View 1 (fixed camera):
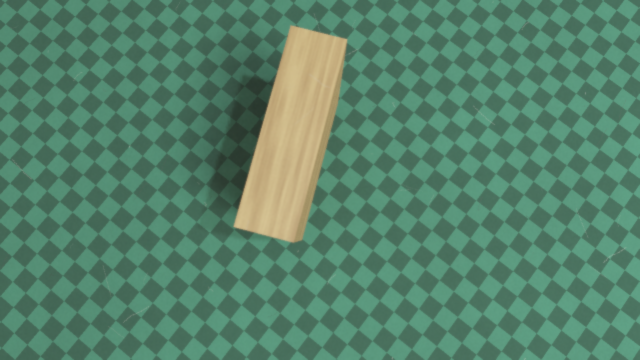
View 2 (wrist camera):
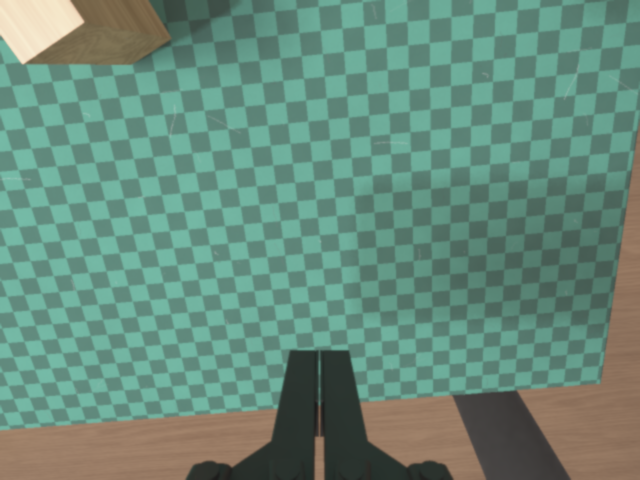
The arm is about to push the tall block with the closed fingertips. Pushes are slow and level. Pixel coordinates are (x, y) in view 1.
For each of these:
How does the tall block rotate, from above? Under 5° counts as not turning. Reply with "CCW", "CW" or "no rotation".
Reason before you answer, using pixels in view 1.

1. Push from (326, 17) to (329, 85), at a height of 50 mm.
Center of mass: (297, 151)
Looking along the push, its line passes 13 mm left of the center of mass.
Pushing on the left turns it clockwise.
Answer: CW
